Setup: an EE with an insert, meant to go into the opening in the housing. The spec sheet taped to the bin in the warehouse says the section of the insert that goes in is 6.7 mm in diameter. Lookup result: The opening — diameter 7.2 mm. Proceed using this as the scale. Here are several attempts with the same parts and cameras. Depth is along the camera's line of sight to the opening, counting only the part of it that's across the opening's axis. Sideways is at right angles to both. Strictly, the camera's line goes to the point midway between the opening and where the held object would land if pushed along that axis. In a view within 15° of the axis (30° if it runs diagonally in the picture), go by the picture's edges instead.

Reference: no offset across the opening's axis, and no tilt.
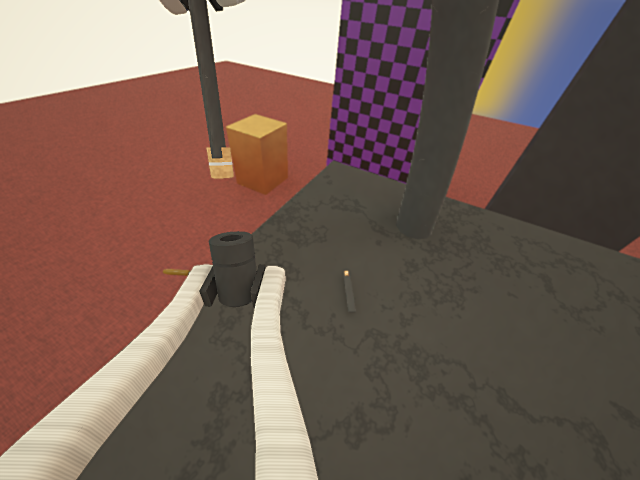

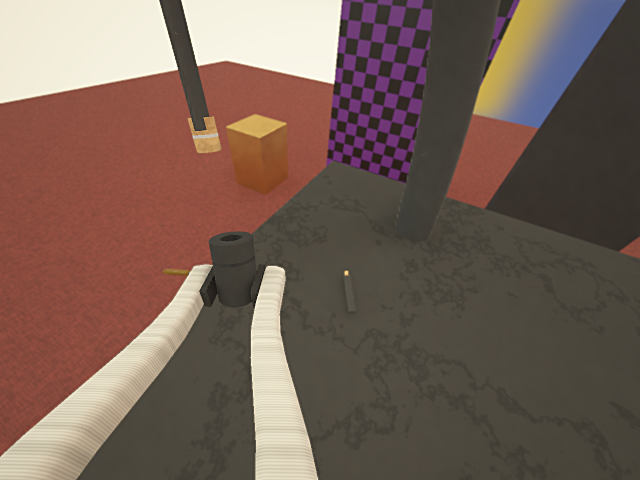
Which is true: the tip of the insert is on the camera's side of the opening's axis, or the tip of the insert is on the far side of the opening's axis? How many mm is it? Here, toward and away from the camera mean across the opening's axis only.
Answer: camera's side, 2.4 mm
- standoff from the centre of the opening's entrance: 27.8 mm

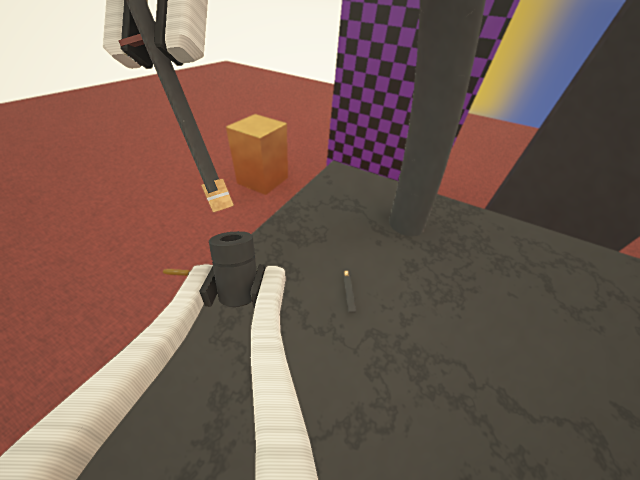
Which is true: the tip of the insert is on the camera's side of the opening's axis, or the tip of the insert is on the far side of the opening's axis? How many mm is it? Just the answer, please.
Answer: camera's side, 0.9 mm
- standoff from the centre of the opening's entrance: 10.2 mm

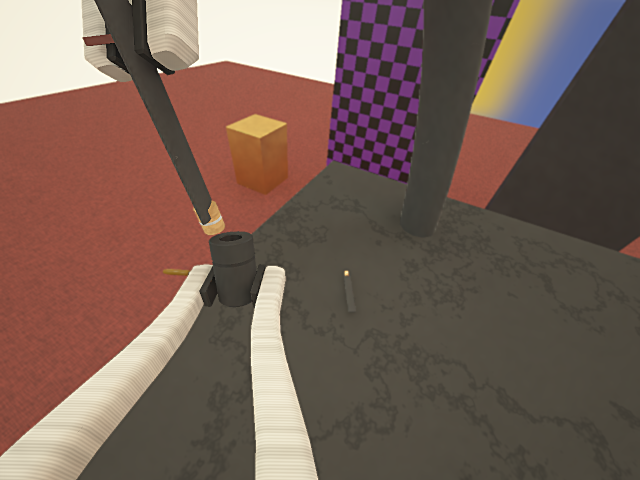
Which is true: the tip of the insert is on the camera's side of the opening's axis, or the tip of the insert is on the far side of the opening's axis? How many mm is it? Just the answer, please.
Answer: camera's side, 0.2 mm
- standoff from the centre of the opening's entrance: 3.6 mm

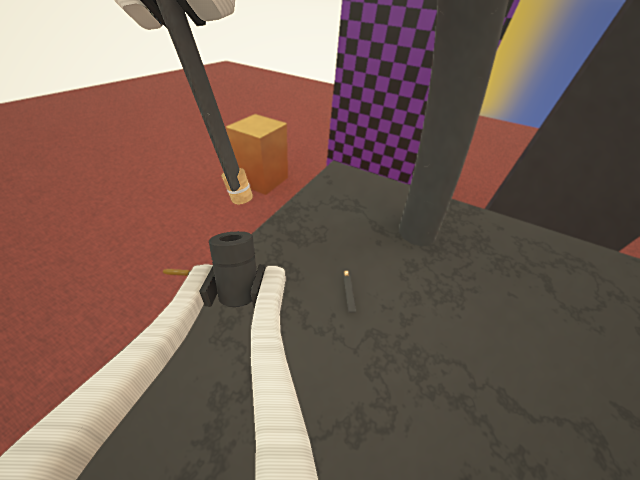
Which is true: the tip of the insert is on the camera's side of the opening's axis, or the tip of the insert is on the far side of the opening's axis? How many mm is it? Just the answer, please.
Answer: camera's side, 3.4 mm
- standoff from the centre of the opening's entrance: 13.4 mm

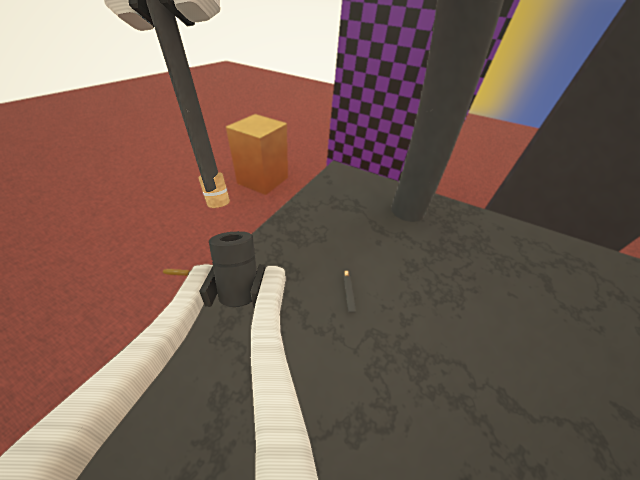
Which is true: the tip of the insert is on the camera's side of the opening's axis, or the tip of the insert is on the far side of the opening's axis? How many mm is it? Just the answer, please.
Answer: camera's side, 3.2 mm
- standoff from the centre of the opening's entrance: 12.4 mm

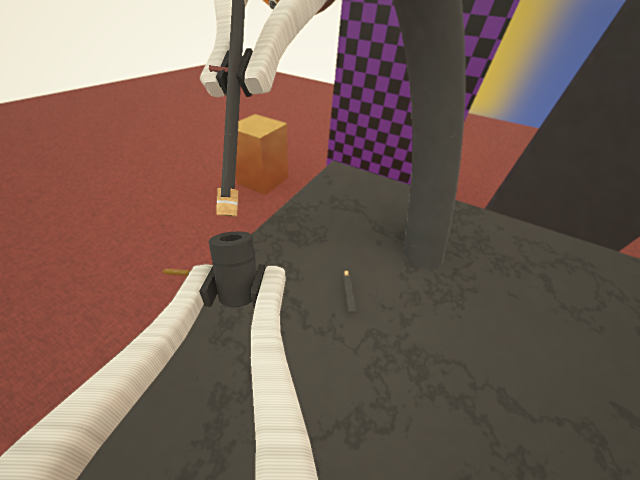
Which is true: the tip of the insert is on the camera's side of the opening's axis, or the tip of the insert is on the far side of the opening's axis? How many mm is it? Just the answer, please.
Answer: far side, 3.6 mm
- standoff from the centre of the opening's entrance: 6.9 mm

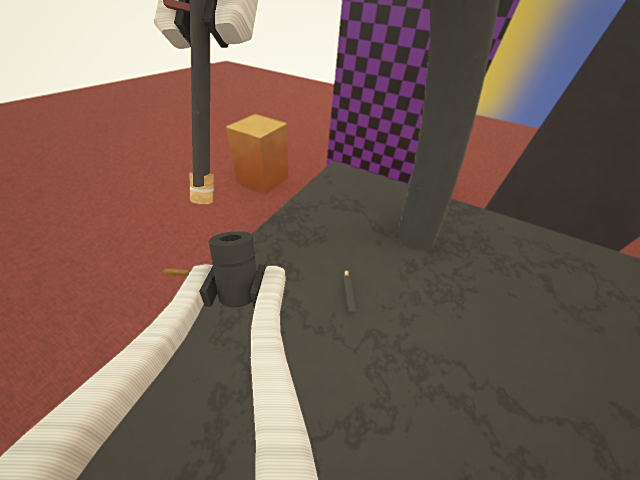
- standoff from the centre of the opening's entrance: 12.5 mm
